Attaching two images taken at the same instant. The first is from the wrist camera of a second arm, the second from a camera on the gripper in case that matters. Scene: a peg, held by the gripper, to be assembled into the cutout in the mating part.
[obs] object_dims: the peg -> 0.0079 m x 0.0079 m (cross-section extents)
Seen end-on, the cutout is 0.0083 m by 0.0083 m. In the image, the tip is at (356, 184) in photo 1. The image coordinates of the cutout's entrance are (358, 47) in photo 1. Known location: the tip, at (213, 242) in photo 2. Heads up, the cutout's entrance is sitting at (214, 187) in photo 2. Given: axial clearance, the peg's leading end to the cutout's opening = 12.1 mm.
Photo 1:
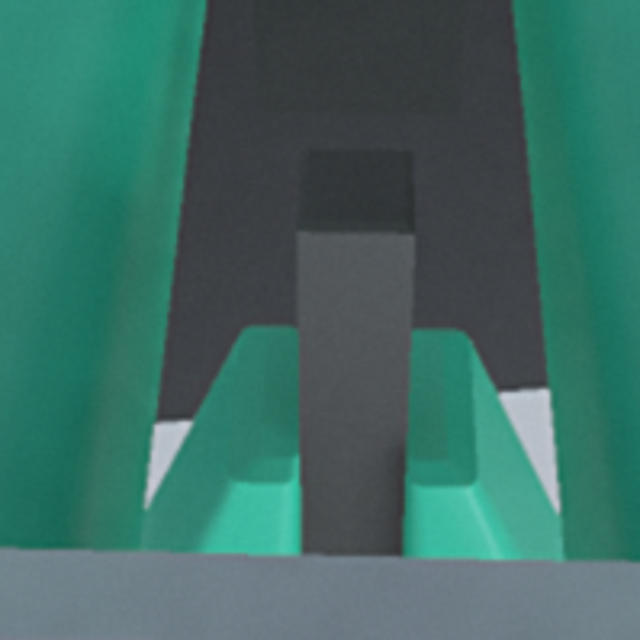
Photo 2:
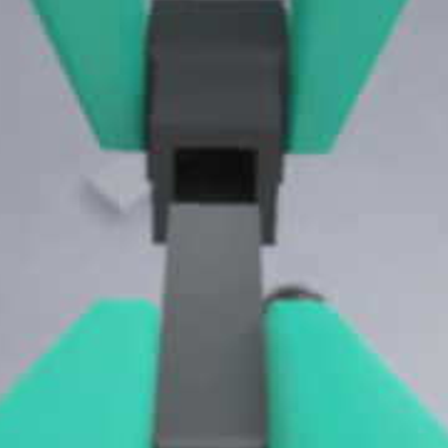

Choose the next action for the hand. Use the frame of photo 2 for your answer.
It's lined up and straight, so push it straight in.

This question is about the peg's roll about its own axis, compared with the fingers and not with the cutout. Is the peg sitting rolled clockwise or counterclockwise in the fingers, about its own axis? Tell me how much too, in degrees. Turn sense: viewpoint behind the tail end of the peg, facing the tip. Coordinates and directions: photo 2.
0.0°
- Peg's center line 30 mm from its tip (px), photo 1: (352, 467)
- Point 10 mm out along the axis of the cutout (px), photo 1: (357, 161)
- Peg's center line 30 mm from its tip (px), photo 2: (210, 430)
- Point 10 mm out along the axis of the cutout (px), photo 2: (214, 232)
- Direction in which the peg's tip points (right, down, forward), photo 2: [0.02, -0.59, 0.81]
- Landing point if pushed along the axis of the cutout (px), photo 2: (214, 187)
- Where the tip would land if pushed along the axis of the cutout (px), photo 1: (358, 47)
